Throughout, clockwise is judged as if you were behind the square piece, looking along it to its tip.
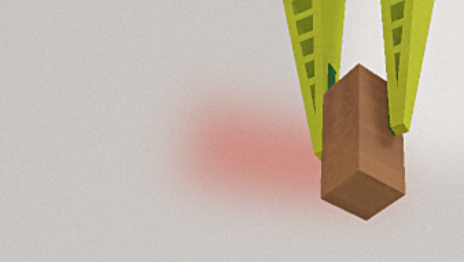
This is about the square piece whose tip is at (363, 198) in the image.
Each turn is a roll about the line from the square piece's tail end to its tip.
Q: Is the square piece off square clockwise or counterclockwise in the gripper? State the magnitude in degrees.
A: Clockwise, 22 deg
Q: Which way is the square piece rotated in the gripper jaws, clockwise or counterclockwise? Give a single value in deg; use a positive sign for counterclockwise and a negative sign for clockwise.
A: -22
